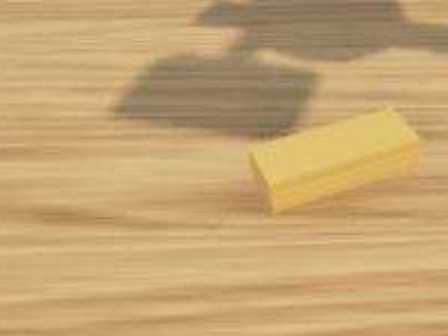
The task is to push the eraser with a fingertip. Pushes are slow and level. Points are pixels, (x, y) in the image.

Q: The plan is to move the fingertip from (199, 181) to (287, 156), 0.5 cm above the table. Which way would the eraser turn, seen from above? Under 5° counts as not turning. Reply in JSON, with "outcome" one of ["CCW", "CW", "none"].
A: {"outcome": "CW"}
